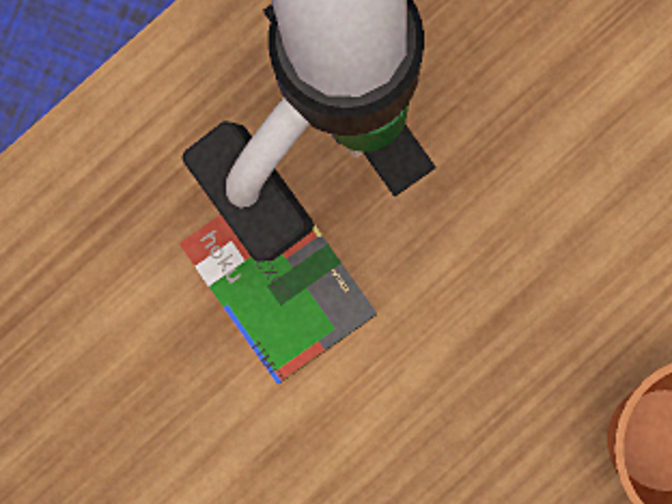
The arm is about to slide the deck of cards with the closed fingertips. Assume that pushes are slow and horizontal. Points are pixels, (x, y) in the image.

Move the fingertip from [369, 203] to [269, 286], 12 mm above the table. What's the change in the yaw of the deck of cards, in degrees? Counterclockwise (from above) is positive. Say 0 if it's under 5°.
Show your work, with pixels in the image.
In the image, it goes mostly left.
The center of mass is at [278, 279].
The push's line passes through the center of mass.
Pushing left, through the center of mass, slides it with almost no turn.
Answer: 0
